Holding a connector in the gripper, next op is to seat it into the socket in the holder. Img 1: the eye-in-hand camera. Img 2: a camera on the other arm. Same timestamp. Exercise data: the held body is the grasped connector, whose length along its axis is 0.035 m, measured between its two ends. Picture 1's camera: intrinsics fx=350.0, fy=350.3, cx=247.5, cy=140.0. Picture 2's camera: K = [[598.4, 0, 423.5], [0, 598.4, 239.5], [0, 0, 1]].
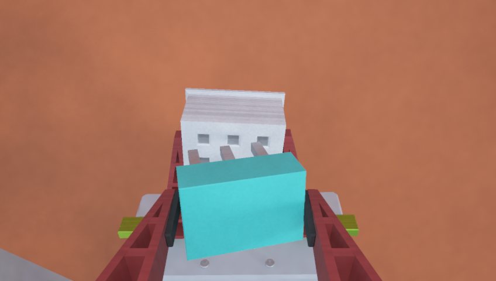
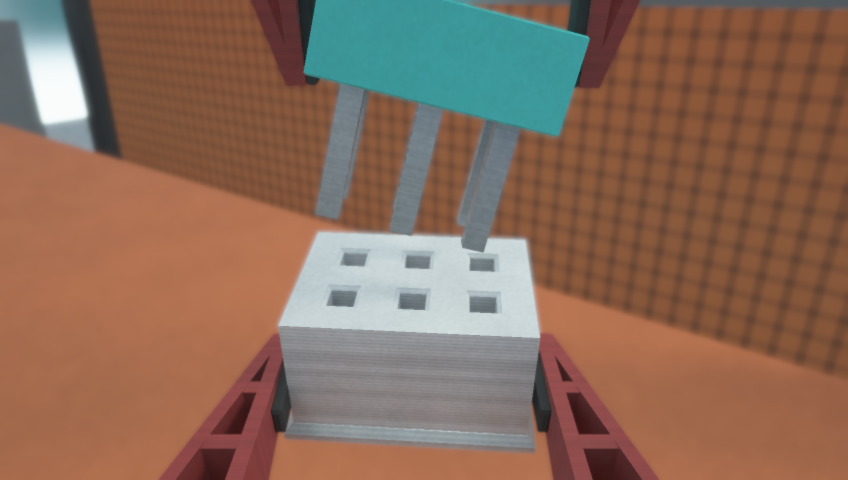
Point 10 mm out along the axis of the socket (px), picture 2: (414, 229)
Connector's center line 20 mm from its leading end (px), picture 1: (235, 190)
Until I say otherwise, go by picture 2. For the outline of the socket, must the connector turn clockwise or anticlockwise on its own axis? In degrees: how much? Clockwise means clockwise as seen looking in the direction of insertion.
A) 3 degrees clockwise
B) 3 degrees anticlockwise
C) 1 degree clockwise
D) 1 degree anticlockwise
A
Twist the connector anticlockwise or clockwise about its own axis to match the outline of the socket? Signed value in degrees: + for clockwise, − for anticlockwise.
+3
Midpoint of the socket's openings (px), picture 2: (415, 278)
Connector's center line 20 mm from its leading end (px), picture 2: (429, 104)
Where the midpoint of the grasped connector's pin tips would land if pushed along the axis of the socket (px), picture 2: (402, 269)
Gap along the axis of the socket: 11 mm
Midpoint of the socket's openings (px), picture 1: (232, 152)
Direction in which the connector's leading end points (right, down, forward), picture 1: [-0.23, -0.38, 0.90]
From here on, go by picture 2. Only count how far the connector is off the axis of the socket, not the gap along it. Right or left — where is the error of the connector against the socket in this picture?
Left
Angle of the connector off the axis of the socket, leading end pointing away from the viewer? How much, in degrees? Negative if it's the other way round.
-12
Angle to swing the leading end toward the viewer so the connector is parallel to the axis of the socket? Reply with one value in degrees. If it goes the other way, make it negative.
-12
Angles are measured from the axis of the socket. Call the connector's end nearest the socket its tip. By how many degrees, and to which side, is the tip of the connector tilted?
14° to the left
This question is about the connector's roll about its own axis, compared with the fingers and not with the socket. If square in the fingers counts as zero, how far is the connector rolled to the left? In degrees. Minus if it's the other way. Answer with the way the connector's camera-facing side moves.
-1
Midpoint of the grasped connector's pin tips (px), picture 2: (401, 219)
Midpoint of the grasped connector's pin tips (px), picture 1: (225, 164)
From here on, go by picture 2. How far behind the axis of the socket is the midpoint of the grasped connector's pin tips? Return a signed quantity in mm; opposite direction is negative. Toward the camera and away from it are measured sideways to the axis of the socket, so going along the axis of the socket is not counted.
+3
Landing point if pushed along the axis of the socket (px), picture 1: (226, 147)
